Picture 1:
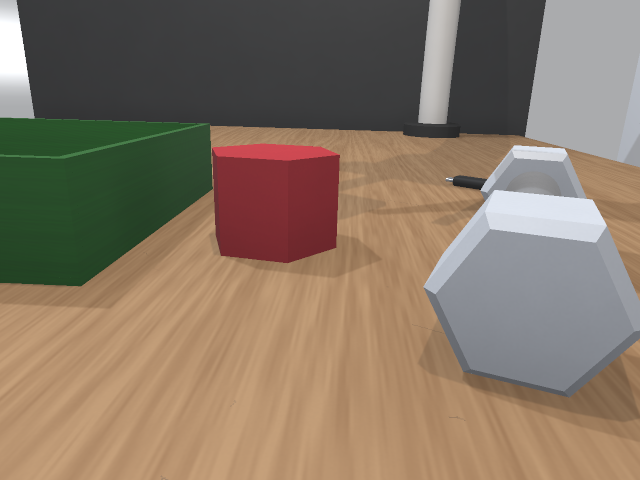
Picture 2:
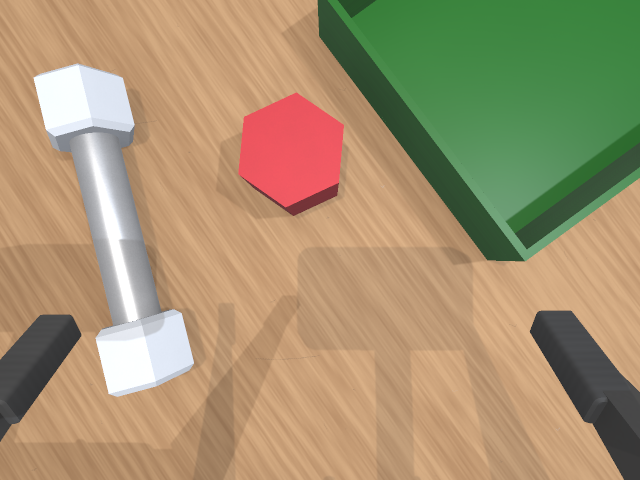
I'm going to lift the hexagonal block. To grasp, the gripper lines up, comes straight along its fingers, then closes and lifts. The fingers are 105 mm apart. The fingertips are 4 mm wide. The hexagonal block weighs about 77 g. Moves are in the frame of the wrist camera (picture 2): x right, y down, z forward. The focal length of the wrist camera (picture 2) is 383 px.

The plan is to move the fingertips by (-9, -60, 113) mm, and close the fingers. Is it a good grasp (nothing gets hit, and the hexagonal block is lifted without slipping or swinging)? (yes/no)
yes
